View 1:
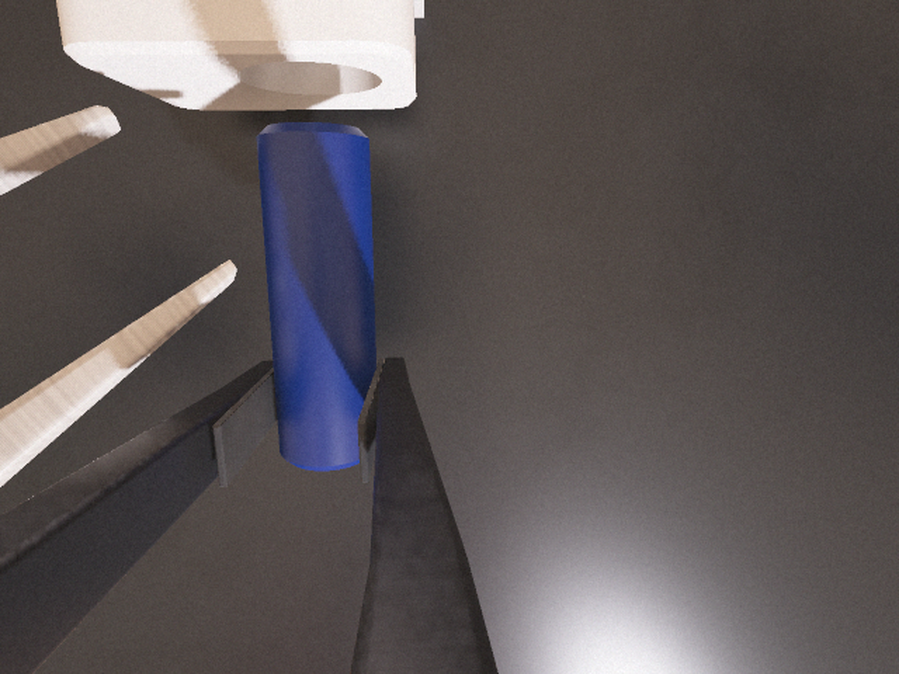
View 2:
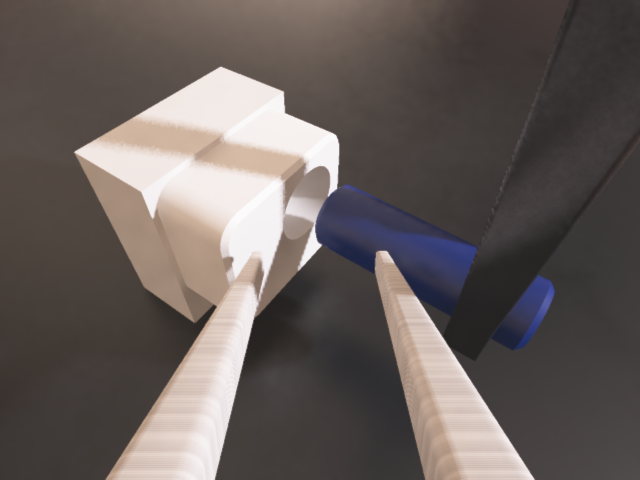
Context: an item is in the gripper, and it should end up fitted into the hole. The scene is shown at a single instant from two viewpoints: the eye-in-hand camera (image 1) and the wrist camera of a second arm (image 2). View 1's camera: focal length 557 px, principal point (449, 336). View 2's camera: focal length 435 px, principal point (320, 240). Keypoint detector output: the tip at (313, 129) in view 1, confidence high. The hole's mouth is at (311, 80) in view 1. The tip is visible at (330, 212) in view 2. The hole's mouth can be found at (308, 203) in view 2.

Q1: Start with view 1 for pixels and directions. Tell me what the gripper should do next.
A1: It's lined up and straight, so slide it straight in.
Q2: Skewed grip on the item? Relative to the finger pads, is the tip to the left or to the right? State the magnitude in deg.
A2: right, 0.8°
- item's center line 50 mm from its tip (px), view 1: (326, 368)
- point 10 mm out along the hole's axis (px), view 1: (314, 133)
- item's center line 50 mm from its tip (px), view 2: (469, 284)
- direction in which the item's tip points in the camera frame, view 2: [-0.81, -0.45, 0.37]
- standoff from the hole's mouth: 9.4 mm
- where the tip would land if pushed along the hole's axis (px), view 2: (308, 201)
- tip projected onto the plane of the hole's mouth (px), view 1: (310, 79)
